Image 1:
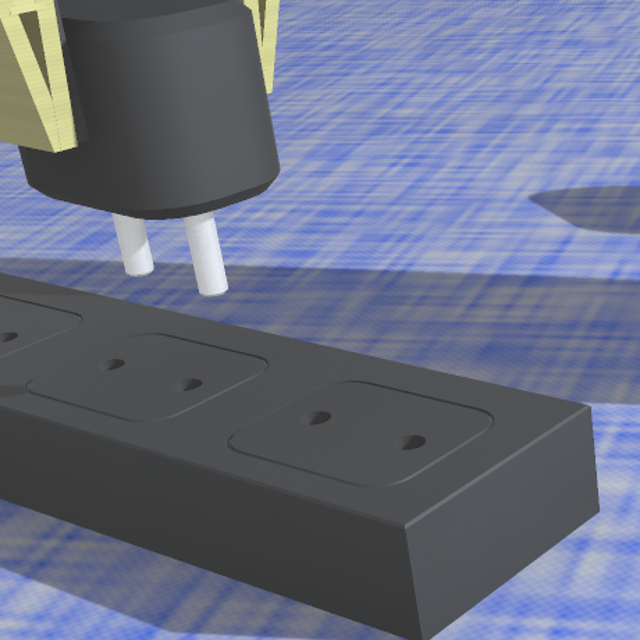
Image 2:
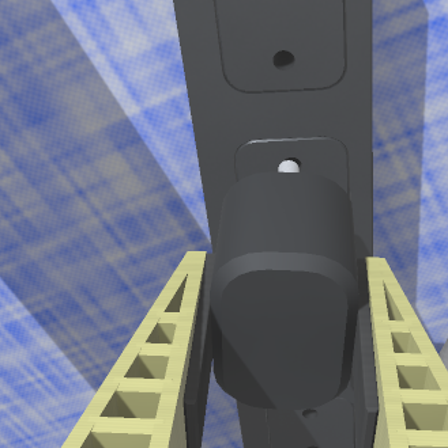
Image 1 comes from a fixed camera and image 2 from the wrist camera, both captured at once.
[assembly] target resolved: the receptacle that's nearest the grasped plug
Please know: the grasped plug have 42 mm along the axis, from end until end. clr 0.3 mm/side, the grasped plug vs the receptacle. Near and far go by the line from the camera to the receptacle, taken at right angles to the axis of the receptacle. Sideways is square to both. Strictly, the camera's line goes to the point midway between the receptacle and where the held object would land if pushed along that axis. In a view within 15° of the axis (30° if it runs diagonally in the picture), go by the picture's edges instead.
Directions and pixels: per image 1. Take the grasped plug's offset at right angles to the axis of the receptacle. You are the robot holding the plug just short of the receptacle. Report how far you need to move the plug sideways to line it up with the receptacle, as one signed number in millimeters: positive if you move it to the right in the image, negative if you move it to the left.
-7.5 mm
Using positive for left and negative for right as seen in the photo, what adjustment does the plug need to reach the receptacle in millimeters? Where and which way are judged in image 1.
+7.5 mm
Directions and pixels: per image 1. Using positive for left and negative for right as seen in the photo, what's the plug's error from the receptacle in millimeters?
-7.5 mm
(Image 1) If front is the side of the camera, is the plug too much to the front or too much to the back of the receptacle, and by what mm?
Too much to the front, 9.2 mm.
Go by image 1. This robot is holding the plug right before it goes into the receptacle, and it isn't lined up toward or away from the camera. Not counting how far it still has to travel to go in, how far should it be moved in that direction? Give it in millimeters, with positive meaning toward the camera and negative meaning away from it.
-9.2 mm
